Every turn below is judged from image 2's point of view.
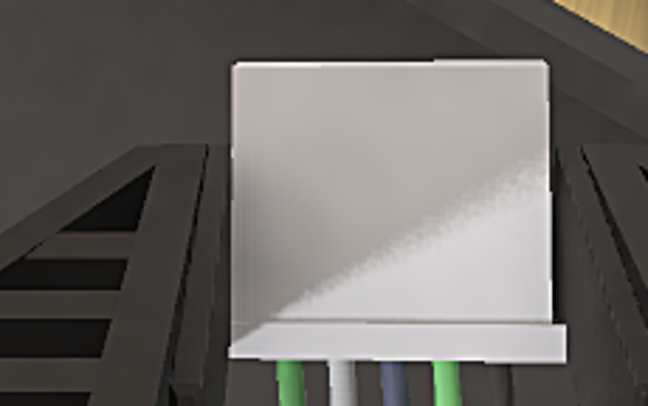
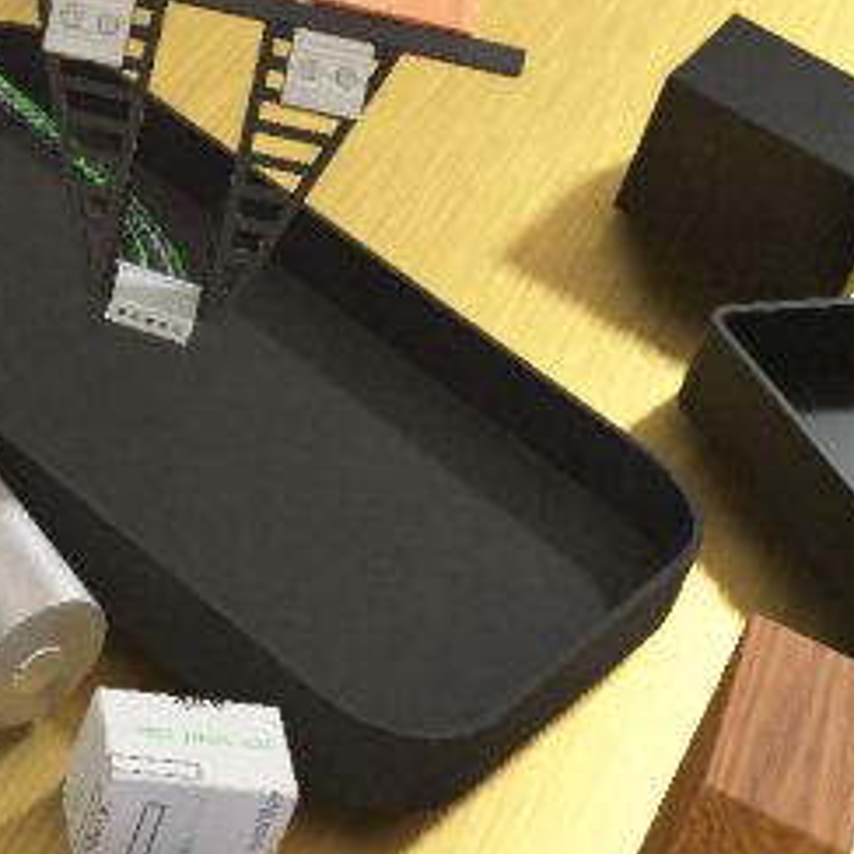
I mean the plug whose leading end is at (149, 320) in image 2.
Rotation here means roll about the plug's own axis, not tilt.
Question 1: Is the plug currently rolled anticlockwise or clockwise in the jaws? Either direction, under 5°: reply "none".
Clockwise
